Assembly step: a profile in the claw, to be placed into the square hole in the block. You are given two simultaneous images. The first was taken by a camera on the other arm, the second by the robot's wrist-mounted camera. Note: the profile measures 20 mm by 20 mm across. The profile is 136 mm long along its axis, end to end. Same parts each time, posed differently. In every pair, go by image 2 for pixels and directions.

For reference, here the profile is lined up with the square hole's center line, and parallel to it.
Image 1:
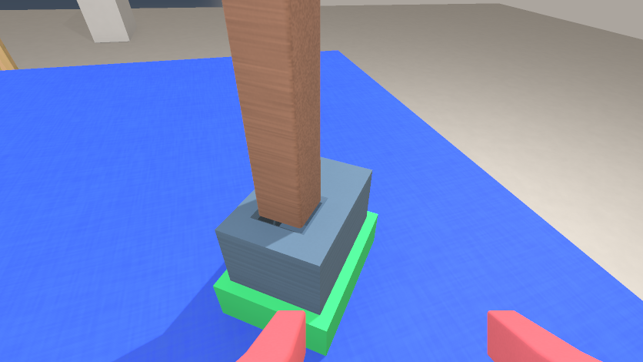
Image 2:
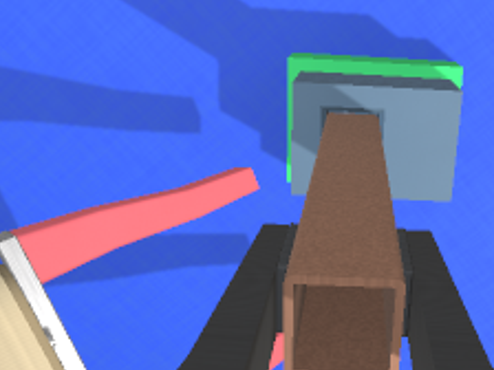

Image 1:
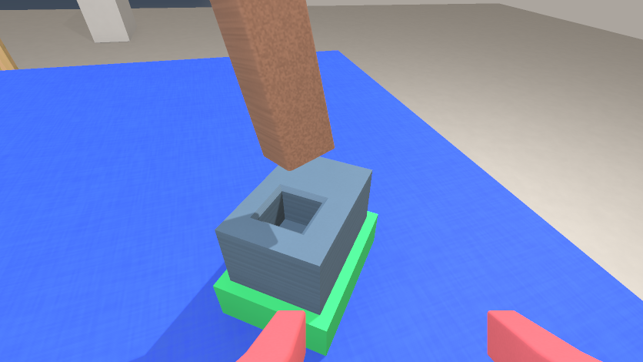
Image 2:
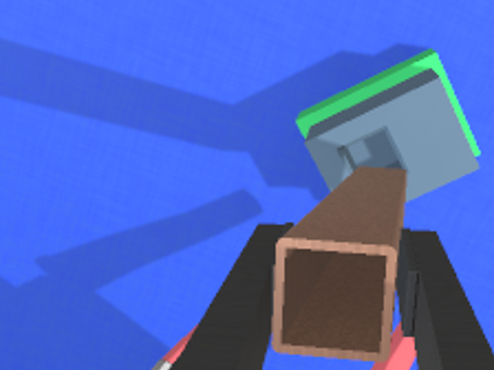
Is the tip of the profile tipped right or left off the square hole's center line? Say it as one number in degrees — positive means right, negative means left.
4
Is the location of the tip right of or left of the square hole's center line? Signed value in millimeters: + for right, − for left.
1.8
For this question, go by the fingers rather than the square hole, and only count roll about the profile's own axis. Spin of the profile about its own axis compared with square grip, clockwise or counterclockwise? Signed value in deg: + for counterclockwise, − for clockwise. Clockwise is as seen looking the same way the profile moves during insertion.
-1
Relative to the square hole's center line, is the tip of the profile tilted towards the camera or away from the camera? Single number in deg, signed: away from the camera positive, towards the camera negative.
12
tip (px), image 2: (380, 192)
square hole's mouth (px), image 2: (373, 161)
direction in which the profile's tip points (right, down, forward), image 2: [0.07, -0.13, 0.99]

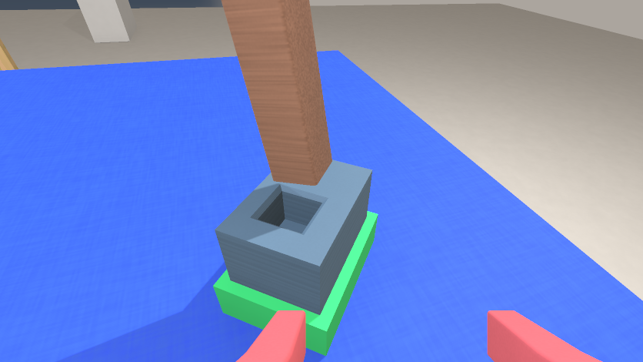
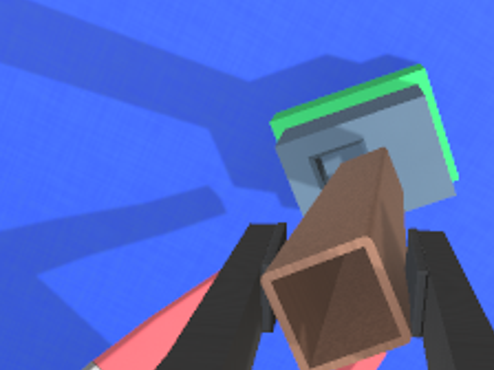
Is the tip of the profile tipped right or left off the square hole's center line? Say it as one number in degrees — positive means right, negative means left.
4
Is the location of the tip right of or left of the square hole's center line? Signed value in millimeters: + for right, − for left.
10.6
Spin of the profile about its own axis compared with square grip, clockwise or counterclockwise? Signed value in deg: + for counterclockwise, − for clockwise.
25
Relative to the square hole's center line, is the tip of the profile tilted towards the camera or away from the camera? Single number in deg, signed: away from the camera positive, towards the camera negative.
8
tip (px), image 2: (371, 178)
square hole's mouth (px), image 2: (345, 174)
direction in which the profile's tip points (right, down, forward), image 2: [0.03, -0.18, 0.98]

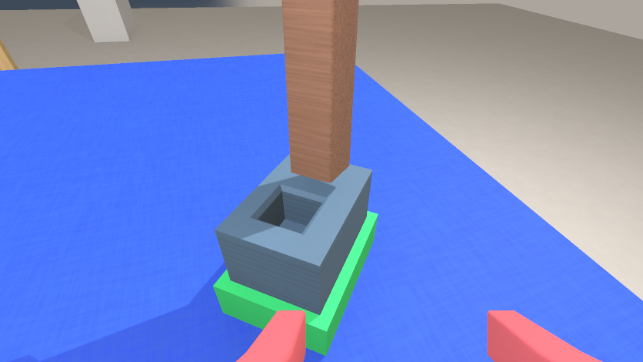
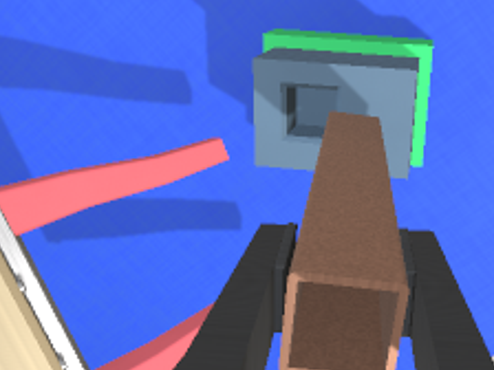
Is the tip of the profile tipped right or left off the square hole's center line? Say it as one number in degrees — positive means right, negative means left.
-7
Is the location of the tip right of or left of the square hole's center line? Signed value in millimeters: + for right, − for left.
18.2
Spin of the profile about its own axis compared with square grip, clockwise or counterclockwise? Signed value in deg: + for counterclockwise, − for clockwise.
-5
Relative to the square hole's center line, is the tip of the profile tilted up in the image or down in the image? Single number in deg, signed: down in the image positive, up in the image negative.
3
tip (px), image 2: (351, 139)
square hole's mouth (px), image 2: (310, 114)
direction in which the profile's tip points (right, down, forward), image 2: [-0.03, -0.32, 0.95]
